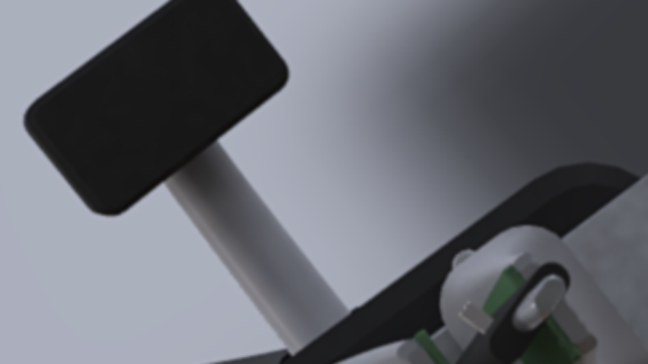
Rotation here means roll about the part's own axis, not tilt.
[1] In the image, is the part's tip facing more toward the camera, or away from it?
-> Toward
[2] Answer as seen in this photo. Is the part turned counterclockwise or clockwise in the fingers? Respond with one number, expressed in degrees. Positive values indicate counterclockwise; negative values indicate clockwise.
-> 17
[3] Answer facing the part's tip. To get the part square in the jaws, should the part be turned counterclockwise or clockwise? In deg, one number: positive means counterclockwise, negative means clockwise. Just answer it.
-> -17
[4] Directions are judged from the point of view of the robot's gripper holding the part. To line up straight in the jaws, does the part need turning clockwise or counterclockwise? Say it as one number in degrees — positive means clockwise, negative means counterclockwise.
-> -17
